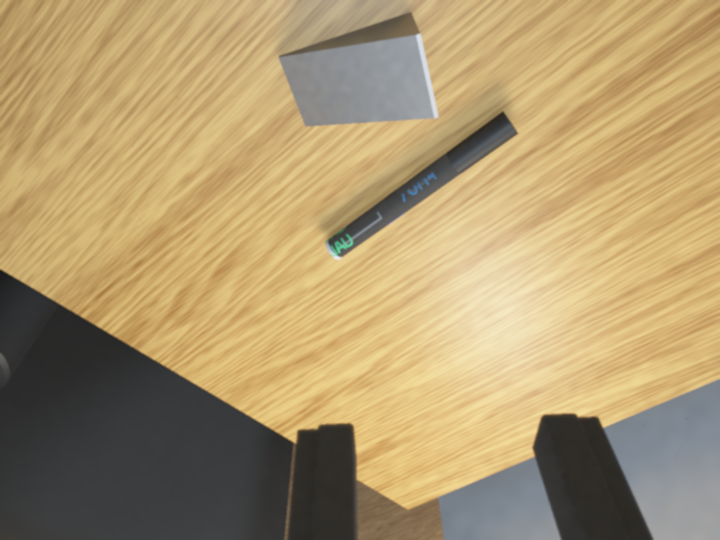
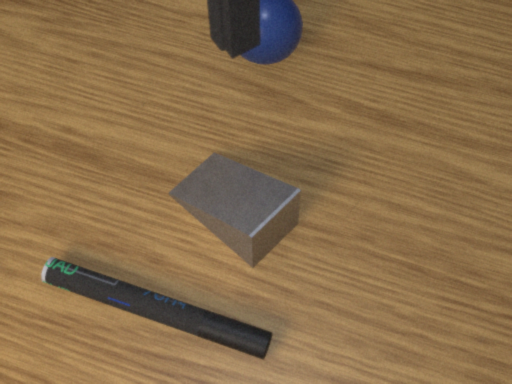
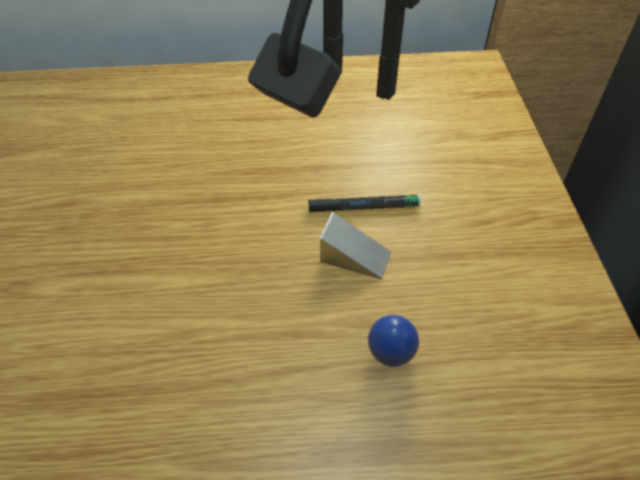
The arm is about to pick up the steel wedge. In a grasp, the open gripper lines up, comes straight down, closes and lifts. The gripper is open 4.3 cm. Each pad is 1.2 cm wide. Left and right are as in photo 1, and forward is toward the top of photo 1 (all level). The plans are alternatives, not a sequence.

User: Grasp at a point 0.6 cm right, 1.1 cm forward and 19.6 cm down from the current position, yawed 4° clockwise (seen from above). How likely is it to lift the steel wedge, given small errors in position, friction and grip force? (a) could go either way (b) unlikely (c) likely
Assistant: b

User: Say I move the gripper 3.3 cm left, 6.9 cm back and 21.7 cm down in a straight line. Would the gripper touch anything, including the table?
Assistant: Yes.
